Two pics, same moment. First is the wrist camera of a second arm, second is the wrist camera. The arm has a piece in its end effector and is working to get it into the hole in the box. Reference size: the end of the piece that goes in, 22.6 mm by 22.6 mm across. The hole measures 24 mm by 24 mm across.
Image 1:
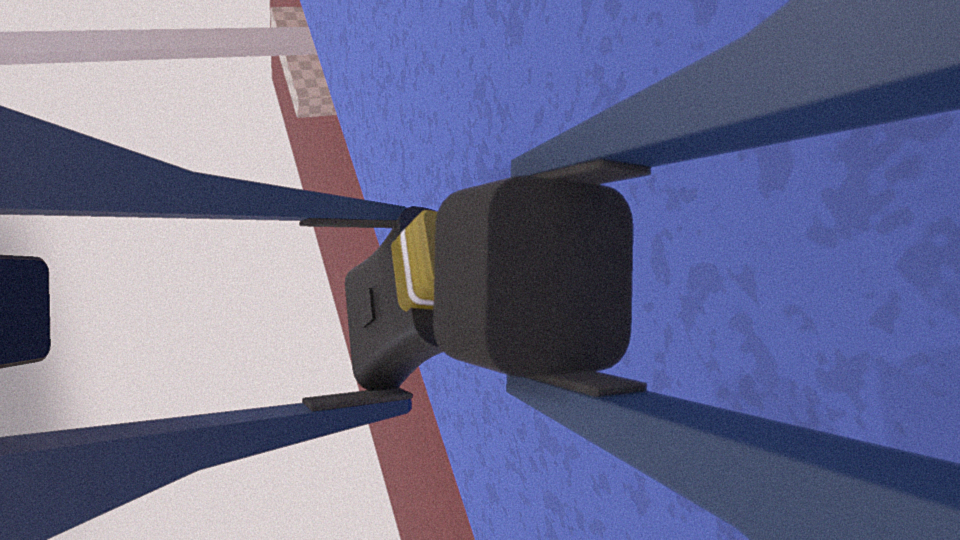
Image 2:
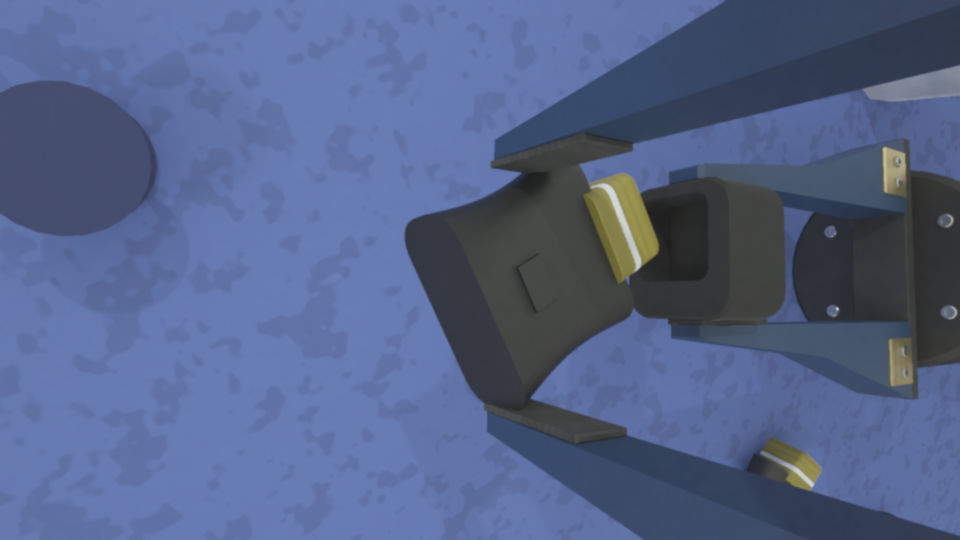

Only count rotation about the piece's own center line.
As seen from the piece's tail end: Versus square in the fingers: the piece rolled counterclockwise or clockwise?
counterclockwise
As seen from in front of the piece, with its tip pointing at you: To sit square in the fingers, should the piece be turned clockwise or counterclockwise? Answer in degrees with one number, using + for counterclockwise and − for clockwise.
8
